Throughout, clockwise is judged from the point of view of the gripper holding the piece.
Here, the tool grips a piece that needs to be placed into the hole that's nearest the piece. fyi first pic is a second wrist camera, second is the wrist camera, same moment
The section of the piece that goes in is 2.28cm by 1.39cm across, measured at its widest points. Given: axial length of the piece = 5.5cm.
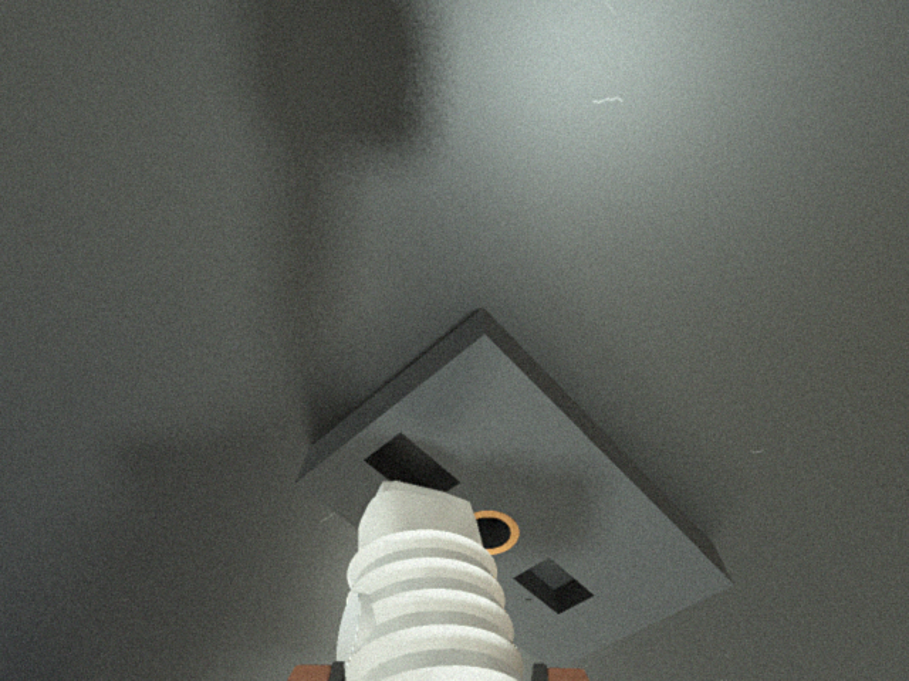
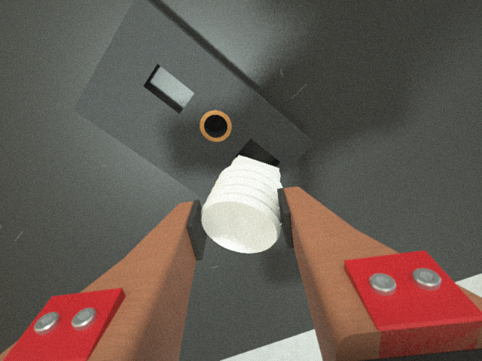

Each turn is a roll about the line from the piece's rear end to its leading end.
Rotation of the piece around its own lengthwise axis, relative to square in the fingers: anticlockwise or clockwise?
clockwise
